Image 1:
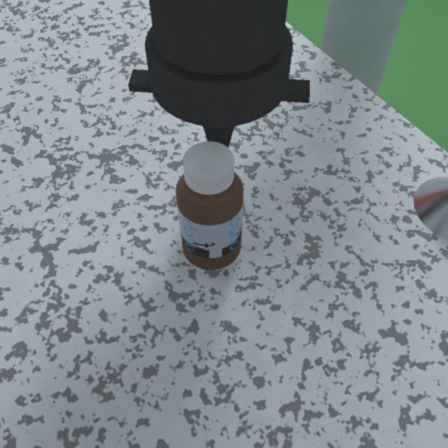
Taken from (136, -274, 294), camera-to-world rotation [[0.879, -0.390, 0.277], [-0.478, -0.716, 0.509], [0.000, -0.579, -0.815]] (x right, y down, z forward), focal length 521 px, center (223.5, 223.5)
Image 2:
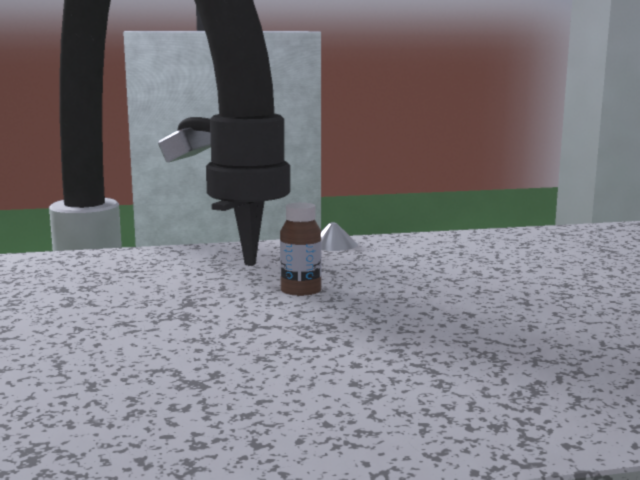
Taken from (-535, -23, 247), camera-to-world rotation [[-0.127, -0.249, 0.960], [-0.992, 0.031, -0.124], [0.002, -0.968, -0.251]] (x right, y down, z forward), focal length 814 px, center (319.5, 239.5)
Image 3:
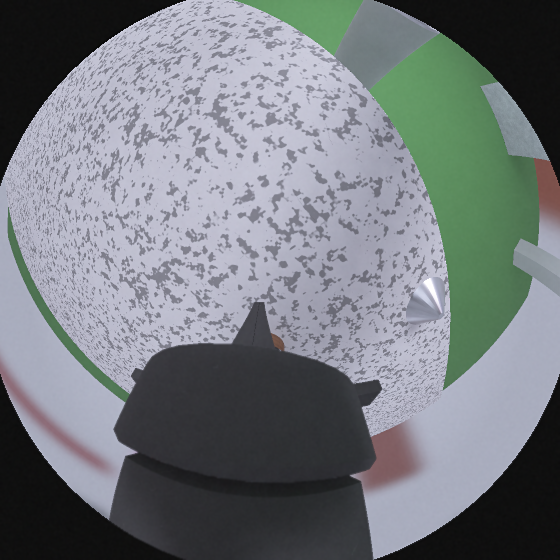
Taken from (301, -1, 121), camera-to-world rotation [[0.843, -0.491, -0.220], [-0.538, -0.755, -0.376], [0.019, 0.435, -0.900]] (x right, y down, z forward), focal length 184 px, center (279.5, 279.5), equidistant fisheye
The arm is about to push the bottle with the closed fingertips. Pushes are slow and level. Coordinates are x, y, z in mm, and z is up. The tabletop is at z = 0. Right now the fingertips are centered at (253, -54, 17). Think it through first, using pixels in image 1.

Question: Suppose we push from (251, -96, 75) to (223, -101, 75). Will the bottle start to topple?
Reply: Center of mass: (210, 211)
Path: (252, 145) to (212, 168)
The push is 75 mm up, and the edge of the base is 20 mm past the center of mass.
Tipping takes table friction over about 0.3, and most tables have more.
Answer: Yes
